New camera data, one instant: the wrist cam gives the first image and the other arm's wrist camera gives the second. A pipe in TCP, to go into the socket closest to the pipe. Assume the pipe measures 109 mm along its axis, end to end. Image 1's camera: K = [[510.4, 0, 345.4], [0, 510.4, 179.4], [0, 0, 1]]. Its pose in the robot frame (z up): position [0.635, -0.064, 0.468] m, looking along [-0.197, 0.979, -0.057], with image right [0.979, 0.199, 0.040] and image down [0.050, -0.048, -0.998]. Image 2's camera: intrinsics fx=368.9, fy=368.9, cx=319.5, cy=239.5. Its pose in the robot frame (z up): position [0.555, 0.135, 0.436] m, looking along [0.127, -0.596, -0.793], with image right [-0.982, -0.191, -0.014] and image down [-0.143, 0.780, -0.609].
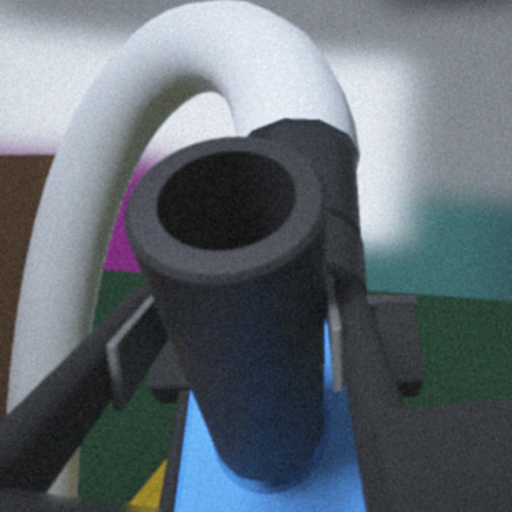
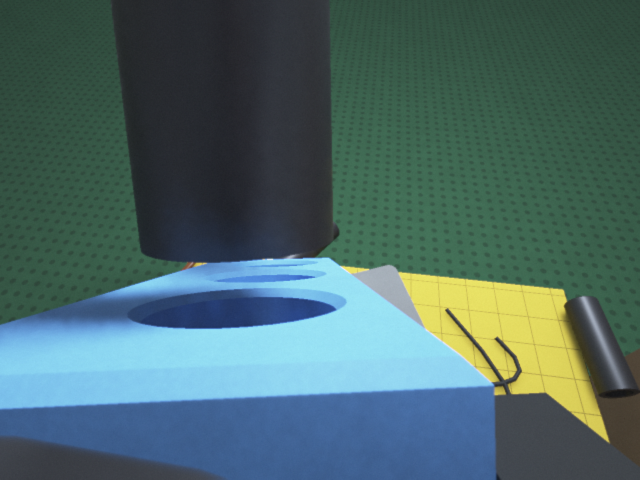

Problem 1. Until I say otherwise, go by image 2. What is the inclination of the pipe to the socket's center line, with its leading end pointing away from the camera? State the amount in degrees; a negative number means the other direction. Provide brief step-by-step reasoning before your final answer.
If it were straight, the pipe would be seen about 90° from end-on
It's seen about 79° from end-on
Its back end leans 90 - 79 = 11° toward the camera, so its leading end points away from the camera
Answer: 11
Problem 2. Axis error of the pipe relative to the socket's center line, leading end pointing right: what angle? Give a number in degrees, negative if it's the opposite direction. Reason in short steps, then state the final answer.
Leading end at (241, 239)
30 mm back along its center line: (231, 81)
If it were straight, that would be at (238, 90)
The difference has a component of 6.1 px left
At about 5.31 px/mm, that's 6.1 / 5.31 = 1.1 mm
Its back end leans asin(1.1 / 30) = 2° that way, so its leading end points right
Answer: 2
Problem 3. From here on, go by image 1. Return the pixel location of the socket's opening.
(271, 425)
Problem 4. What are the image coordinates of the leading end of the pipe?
(268, 419)
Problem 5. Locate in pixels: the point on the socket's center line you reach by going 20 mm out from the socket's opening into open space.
(266, 414)
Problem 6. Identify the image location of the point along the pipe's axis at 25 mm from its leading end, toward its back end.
(262, 387)
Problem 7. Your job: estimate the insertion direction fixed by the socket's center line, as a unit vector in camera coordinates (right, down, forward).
[-0.03, 0.57, 0.82]
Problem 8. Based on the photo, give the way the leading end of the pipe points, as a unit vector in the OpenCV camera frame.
[-0.04, 0.71, 0.70]
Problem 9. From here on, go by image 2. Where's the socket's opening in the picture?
(243, 302)
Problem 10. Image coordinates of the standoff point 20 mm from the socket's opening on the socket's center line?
(240, 203)
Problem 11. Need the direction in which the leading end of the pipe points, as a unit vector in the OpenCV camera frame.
[0.02, 0.98, 0.19]
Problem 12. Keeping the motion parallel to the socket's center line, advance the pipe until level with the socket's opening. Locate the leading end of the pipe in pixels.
(243, 302)
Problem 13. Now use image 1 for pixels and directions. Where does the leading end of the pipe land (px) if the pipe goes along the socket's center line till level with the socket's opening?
(271, 426)
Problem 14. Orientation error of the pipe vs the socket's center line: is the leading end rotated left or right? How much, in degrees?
0°
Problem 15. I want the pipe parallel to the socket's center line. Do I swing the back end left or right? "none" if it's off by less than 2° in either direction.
none
